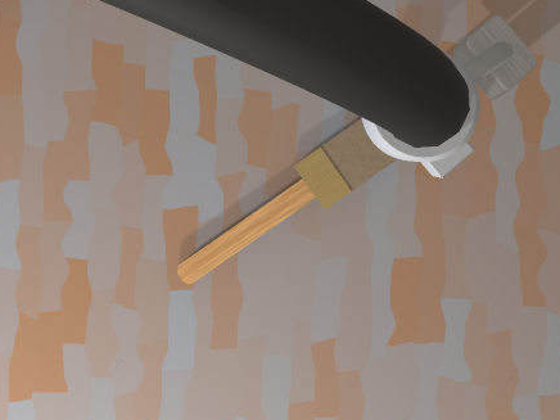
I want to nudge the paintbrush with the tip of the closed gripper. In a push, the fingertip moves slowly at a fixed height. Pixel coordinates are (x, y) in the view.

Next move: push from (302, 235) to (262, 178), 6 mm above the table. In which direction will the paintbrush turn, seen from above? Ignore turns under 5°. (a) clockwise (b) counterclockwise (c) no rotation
a
